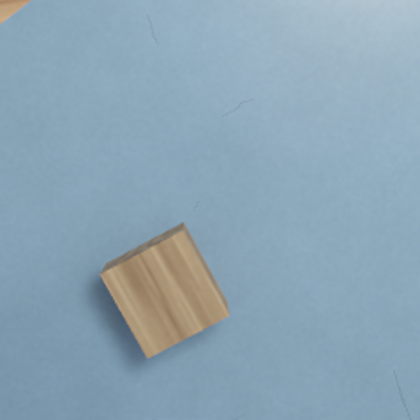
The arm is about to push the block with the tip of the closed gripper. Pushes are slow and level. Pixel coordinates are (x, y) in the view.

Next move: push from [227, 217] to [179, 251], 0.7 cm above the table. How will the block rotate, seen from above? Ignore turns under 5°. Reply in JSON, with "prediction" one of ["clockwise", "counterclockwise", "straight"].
{"prediction": "counterclockwise"}
